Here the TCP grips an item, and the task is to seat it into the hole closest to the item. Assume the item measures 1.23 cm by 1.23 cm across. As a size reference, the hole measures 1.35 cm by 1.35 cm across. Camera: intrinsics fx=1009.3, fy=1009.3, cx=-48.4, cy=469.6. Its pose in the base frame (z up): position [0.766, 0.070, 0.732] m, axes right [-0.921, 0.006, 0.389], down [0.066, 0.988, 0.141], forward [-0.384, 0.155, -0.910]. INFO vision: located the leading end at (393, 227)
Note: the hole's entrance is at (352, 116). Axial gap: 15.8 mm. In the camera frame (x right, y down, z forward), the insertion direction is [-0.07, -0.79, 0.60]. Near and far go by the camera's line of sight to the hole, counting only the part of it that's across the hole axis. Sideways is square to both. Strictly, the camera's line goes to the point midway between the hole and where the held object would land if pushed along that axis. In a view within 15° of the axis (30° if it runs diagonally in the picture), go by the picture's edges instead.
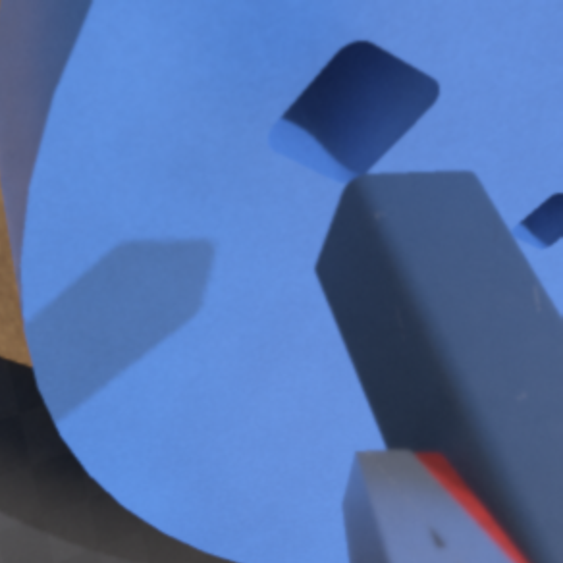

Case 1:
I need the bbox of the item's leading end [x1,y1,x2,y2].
[309, 169, 484, 279]

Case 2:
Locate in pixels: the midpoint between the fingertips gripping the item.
(518, 478)

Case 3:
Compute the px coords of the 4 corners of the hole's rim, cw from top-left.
(354, 31), (450, 87), (350, 188), (257, 143)

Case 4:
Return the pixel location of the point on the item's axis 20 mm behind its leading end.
(470, 384)

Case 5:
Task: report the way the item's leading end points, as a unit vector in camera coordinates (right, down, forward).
[-0.05, -0.79, 0.61]

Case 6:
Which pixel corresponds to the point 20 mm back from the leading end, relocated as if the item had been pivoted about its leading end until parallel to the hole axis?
(474, 385)

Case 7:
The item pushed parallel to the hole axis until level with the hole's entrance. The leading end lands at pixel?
(341, 128)

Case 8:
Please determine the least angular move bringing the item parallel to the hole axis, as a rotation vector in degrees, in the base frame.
[0, -1, 1]

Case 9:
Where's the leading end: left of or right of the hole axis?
left

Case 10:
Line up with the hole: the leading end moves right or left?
right

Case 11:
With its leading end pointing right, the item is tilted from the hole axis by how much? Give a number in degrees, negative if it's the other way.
+1

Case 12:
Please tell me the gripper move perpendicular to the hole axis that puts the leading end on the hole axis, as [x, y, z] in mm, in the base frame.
[-0.3, -1.0, 1.1]

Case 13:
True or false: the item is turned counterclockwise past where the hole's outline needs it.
True

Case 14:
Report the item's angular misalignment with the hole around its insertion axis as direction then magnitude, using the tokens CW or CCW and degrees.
CCW 28

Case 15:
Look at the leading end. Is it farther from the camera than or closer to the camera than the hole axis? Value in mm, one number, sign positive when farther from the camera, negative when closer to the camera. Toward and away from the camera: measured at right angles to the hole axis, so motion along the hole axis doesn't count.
+0.7

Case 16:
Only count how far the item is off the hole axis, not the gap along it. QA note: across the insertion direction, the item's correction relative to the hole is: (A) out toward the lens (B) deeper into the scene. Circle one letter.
A

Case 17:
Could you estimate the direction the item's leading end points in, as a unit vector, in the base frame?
[-0.24, -0.69, -0.69]
